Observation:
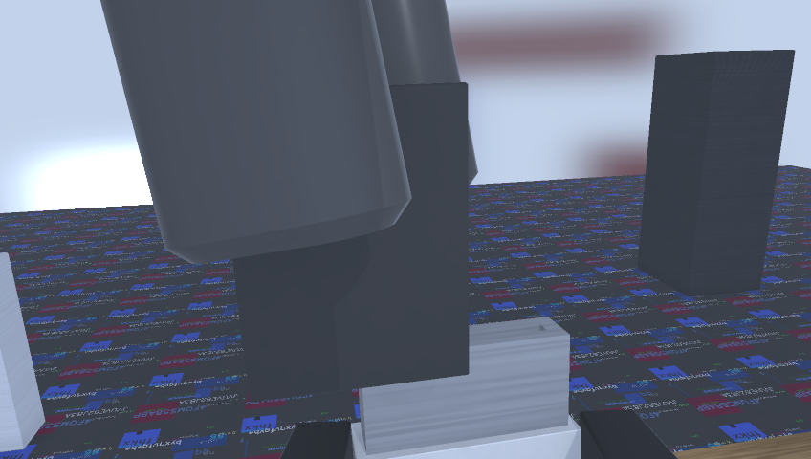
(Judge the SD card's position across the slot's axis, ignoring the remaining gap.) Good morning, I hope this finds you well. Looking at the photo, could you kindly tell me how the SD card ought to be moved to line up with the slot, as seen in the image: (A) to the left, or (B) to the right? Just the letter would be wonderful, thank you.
B
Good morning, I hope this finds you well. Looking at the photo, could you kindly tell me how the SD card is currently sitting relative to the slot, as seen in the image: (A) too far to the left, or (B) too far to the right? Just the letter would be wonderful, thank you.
A
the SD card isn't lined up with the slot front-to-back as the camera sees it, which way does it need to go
back, away from the camera
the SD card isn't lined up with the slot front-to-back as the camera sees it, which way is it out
forward, toward the camera
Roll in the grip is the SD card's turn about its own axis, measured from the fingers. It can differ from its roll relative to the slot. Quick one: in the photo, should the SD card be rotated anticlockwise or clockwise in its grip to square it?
It should be rotated clockwise in its grip.
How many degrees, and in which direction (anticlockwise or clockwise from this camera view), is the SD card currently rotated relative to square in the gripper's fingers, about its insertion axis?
30°, anticlockwise
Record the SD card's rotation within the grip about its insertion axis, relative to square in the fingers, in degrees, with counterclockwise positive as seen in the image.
+30°
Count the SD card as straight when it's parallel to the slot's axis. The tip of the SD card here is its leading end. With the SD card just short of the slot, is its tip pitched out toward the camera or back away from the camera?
Back away from the camera
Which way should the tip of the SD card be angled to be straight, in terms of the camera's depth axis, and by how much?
Toward the camera, 3°
